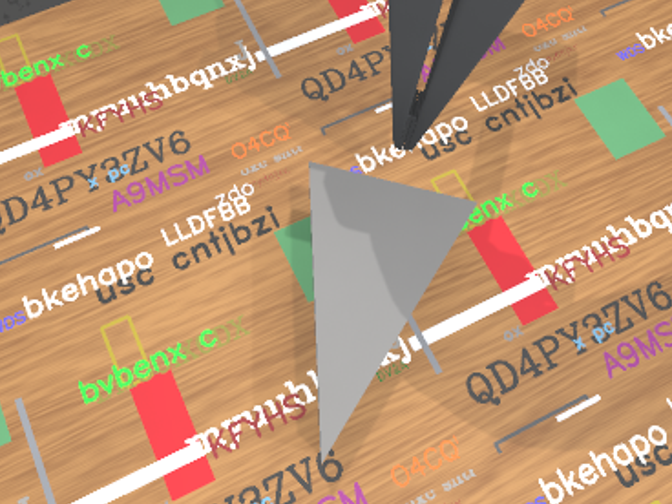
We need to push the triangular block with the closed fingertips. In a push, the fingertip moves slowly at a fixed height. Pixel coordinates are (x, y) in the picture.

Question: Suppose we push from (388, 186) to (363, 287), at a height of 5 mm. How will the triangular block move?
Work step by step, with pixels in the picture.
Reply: In the picture, it goes mostly down.
The center of mass is at (365, 283). Projected to the push's height, it's at (361, 294).
The push's line passes through the center of mass.
Pushing down, through the center of mass, slides it with almost no turn.
Answer: It slides along with almost no turn.
